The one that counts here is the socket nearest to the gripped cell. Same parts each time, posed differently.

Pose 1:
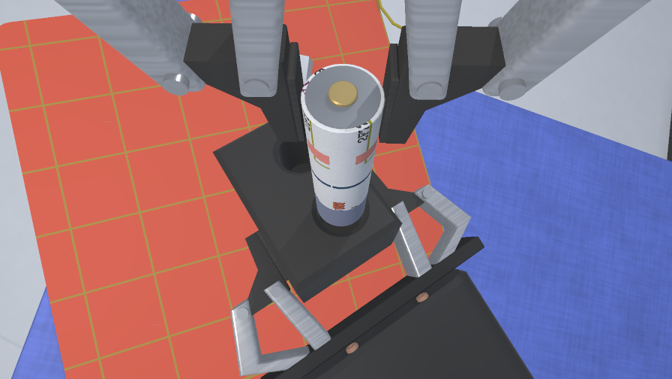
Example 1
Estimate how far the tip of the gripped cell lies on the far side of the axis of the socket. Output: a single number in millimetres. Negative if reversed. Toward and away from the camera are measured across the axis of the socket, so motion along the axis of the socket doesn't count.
0.0

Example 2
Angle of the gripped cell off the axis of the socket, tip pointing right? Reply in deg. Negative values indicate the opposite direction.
0

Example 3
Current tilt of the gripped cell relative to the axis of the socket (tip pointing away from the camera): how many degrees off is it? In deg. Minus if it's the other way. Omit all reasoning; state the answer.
0

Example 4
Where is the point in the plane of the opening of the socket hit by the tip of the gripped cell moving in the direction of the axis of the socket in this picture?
(340, 208)

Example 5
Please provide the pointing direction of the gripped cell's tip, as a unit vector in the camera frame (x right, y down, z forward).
[0.01, 0.39, 0.92]

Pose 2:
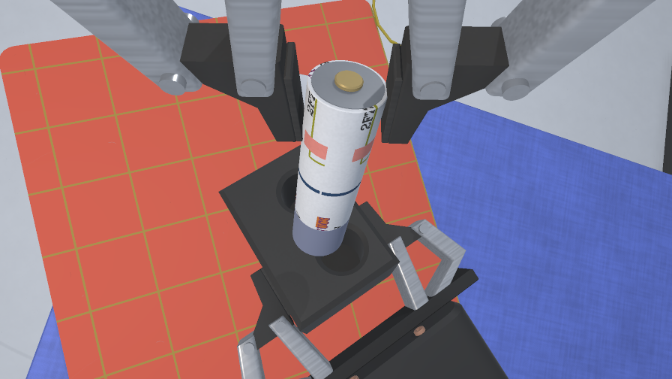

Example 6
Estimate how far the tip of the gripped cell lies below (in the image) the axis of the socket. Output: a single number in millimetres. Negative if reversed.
0.1

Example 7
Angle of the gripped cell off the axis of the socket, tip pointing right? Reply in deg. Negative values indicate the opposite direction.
-8

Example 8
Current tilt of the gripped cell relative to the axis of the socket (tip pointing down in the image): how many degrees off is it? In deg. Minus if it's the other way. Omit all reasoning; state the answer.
14

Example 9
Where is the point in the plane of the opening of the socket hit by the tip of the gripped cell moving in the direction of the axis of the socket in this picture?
(320, 248)

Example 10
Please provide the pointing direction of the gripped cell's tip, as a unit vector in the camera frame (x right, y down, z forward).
[-0.14, 0.60, 0.79]

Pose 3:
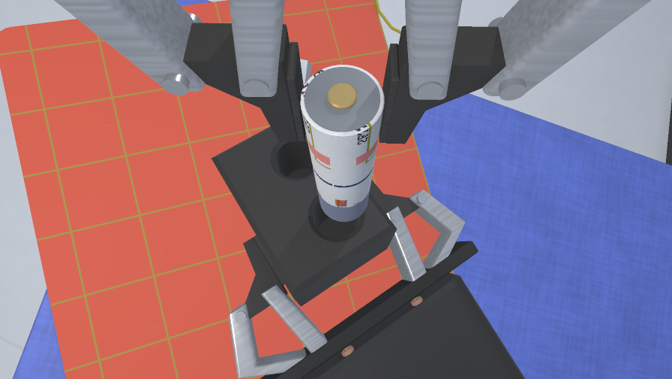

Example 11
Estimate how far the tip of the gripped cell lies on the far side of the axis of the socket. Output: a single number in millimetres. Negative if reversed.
3.0

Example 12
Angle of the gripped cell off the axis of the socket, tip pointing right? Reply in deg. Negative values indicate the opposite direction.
1

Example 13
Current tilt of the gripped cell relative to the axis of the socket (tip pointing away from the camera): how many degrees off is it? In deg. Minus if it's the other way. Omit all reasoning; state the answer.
2

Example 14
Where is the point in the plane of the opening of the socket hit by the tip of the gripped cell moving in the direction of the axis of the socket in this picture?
(343, 207)

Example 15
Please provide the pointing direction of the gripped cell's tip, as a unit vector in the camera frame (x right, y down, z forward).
[0.02, 0.36, 0.93]

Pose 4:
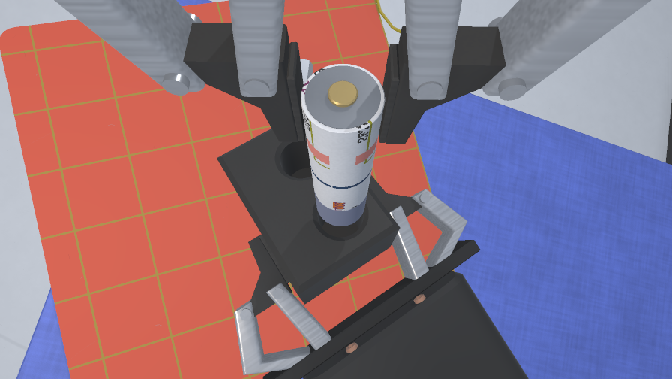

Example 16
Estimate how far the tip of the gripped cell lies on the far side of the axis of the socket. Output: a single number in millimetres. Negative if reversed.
0.0

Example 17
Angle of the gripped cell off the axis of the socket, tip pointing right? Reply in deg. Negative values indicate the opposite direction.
0

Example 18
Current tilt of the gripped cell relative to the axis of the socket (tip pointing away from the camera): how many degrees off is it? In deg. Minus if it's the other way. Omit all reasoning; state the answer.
0

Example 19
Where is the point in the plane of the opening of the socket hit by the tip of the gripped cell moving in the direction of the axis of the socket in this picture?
(340, 213)

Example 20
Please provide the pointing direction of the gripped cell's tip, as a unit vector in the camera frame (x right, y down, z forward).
[0.01, 0.39, 0.92]
